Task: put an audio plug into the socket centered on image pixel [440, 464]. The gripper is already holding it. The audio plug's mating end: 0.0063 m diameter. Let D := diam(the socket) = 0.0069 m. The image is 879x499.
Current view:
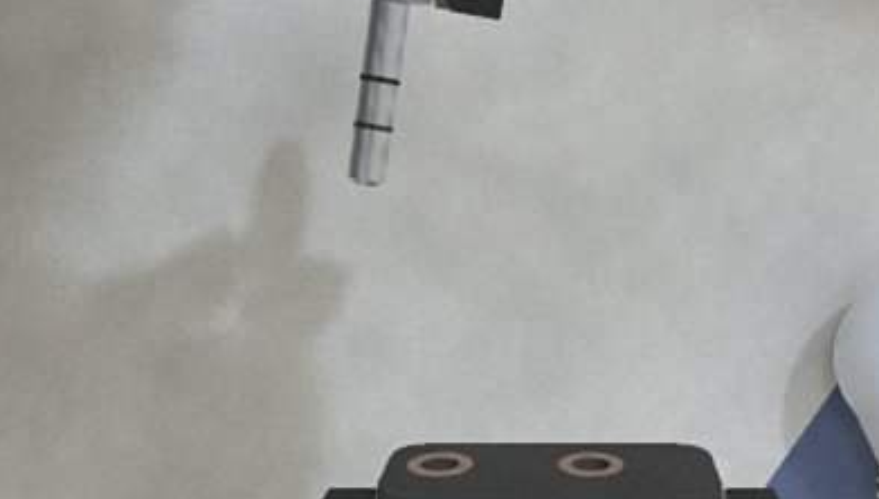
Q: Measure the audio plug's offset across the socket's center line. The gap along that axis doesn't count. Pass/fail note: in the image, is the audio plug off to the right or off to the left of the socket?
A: Off to the left
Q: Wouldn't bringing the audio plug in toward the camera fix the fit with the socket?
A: Yes
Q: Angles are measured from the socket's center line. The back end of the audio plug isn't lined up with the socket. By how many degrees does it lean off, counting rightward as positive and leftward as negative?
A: +10°
